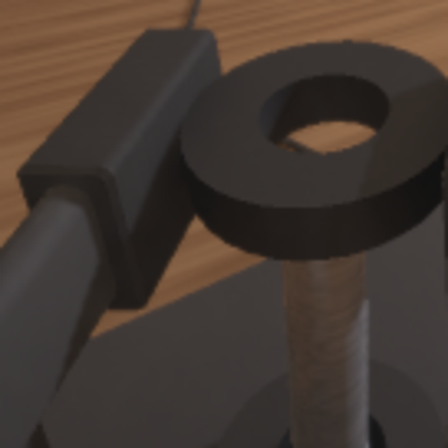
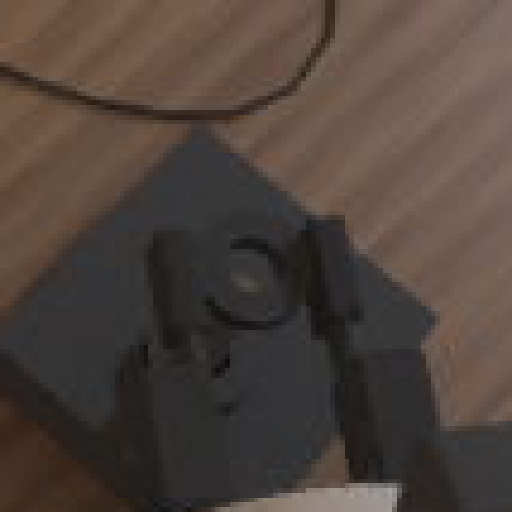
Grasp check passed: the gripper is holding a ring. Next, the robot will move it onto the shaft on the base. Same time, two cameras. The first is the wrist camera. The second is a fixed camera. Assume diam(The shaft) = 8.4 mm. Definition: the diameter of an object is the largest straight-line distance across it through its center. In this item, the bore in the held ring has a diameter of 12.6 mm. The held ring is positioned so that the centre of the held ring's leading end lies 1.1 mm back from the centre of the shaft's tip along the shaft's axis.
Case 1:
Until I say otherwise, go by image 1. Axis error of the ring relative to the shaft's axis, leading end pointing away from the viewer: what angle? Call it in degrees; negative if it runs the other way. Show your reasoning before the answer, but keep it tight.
Leading end at (329, 161)
10 mm back along its center line: (322, 77)
If it were straight, that would be at (326, 73)
The difference has a component of 3.5 px toward the viewer
At about 5.23 px/mm, that's 3.5 / 5.23 = 0.7 mm
Its back end leans asin(0.7 / 10) = 4° that way, so its leading end points away from the viewer
Final answer: 4
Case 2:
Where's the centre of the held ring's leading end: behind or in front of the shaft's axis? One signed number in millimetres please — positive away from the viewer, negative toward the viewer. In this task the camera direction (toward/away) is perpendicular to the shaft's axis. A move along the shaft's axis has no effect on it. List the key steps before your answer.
Image 1: leading end at (329, 161), shaft at (321, 186)
Image 2: leading end at (246, 274), shaft at (247, 287)
Let g be the gap along the axis, d the offset away from image 1's camera, and s the offset to the right in image 1
s ≈ 0.8 mm
In image 1 it looks 2.3 mm out along the axis: 0.8 g + 0.61 d = 2.3
In image 2 it looks -1.5 mm across the axis (right is positive): -0.82 d + 0.57 s = -1.5
Solving: g = 1.1 mm, d = 2.4 mm
Final answer: 2.4
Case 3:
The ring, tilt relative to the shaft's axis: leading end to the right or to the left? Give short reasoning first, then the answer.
Leading end at (329, 161)
10 mm back along its center line: (322, 77)
If it were straight, that would be at (326, 73)
The difference has a component of 4.1 px to the left
At about 10.76 px/mm, that's 4.1 / 10.76 = 0.4 mm
Its back end leans asin(0.4 / 10) = 2° that way, so its leading end points to the right
Final answer: right
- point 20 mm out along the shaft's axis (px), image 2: (272, 248)
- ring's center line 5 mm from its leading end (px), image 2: (252, 266)
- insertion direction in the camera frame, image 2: [-0.07, 0.51, 0.86]
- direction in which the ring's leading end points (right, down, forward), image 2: [-0.06, 0.45, 0.89]
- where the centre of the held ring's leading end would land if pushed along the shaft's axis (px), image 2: (245, 277)
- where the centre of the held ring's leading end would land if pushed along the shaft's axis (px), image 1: (329, 170)
